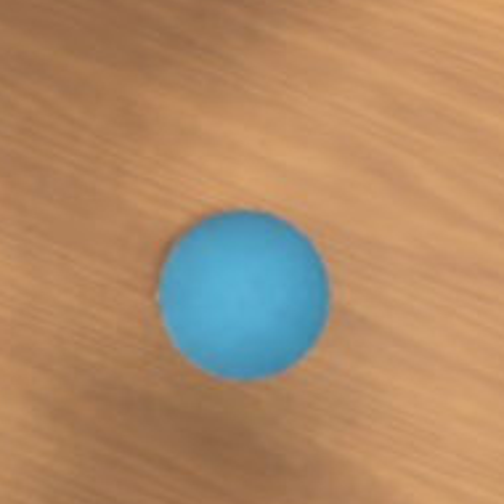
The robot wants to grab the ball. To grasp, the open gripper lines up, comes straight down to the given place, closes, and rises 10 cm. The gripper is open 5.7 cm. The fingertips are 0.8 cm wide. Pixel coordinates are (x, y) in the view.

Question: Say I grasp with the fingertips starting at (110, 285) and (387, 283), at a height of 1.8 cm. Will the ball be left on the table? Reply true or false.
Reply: false
